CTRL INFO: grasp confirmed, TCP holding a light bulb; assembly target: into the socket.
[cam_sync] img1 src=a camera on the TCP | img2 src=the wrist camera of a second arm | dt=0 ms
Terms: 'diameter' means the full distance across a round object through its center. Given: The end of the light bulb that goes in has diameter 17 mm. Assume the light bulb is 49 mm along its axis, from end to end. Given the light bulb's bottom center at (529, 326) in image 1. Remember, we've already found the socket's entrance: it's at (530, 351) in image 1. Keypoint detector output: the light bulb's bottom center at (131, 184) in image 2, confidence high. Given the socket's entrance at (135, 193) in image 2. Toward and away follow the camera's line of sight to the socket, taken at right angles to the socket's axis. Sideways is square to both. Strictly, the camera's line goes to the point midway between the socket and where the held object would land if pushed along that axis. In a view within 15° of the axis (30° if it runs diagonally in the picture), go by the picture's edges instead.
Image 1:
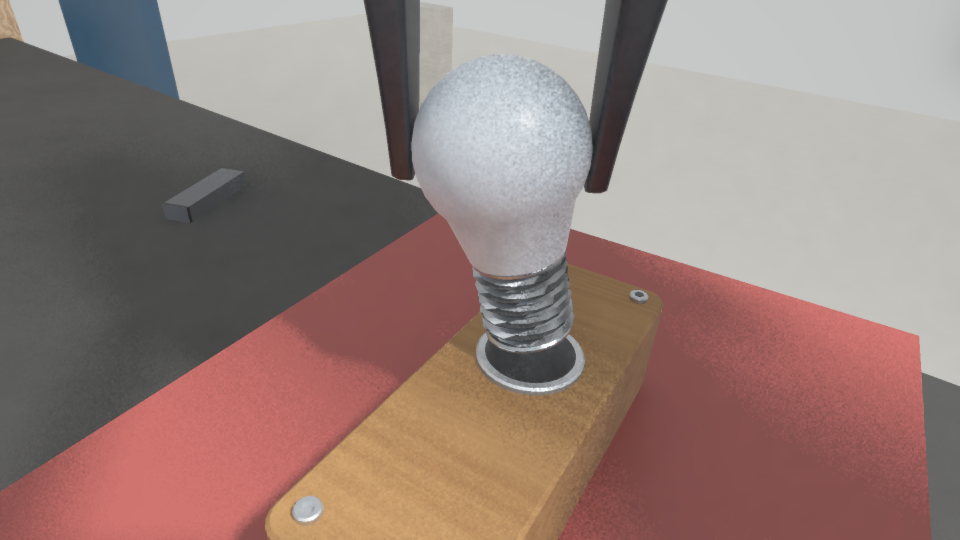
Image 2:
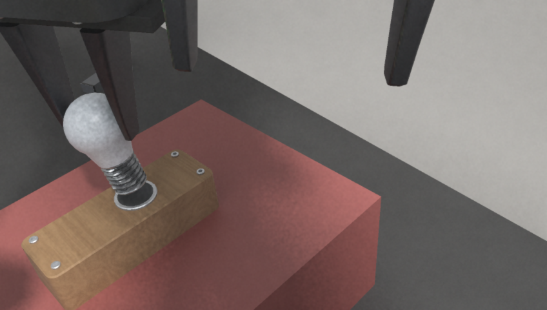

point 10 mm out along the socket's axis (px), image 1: (535, 309)
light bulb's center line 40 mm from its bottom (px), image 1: (496, 118)
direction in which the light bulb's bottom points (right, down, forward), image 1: [0.17, 0.84, 0.52]
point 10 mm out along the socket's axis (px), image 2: (130, 178)
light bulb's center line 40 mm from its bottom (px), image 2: (91, 115)
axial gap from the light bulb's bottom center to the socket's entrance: 6 mm
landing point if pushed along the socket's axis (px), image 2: (134, 193)
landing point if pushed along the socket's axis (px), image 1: (526, 350)
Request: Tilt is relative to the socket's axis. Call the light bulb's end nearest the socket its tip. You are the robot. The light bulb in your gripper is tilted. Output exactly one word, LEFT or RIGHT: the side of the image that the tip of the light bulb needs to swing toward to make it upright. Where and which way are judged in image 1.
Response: LEFT
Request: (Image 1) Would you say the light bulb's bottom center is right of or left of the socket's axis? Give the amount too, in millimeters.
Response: left, 1 mm
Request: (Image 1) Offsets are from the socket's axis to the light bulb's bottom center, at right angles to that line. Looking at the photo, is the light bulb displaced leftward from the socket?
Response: Yes
